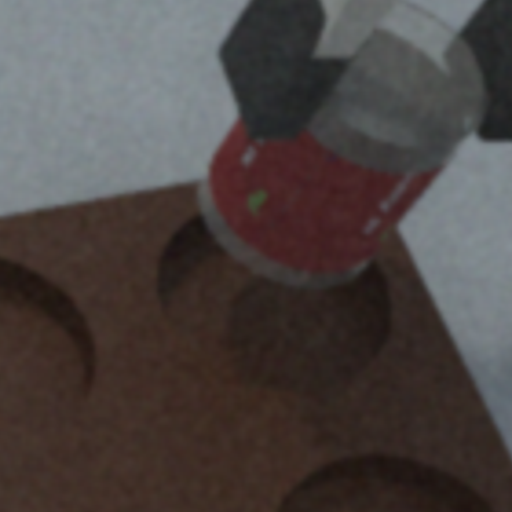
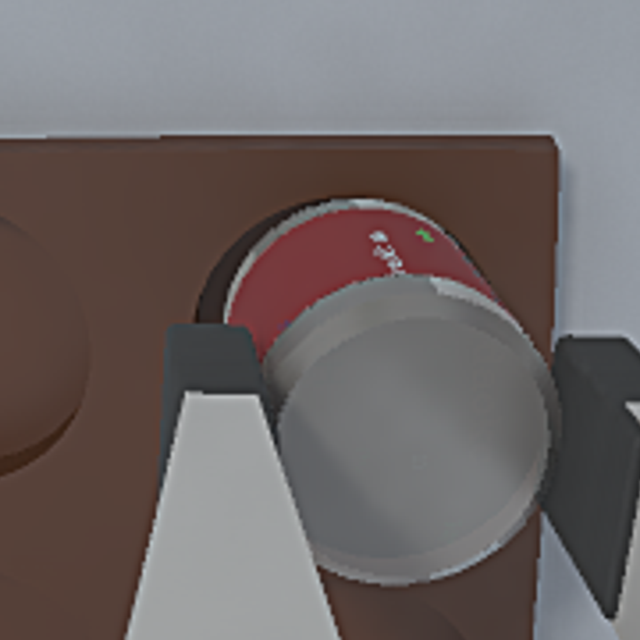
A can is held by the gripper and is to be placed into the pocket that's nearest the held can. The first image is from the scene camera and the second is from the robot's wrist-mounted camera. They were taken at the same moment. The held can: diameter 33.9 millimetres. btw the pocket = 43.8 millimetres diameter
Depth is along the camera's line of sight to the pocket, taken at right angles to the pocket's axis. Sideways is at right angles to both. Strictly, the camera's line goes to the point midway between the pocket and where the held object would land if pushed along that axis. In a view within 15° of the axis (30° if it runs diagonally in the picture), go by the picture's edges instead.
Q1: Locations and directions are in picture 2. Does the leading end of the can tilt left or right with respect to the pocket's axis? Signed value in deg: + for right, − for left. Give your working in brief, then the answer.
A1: Leading end at (351, 321)
30 mm back along its center line: (392, 409)
If it were straight, that would be at (348, 408)
The difference has a component of 44.2 px right
At about 8.88 px/mm, that's 44.2 / 8.88 = 5.0 mm
Its rear end leans asin(5.0 / 30) = 10° that way, so its leading end points left
=> -10

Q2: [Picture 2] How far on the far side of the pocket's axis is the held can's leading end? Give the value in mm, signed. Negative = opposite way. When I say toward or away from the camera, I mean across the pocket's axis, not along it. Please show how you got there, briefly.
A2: Picture 2: leading end at (351, 321), pocket at (347, 349)
Picture 1: leading end at (281, 219), pocket at (274, 293)
Let g be the gap along the axis, d the offset away from picture 2's camera, and s the offset to the right in picture 2
s ≈ 0.4 mm
In picture 2 it looks -3.6 mm out along the axis: 0.34 g + 0.94 d = -3.6
In picture 1 it looks 12.6 mm out along the axis: 0.63 g - 0.58 d + 0.51 s = 12.6
Solving: g = 12.1 mm, d = -8.2 mm
=> -8.2
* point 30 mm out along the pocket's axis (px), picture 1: (326, 194)
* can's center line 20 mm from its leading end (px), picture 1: (334, 148)
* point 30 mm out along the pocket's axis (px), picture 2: (343, 433)
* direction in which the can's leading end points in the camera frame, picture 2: [-0.01, -0.34, 0.94]
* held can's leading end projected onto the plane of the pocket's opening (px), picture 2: (352, 293)
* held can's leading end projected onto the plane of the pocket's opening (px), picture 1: (261, 258)
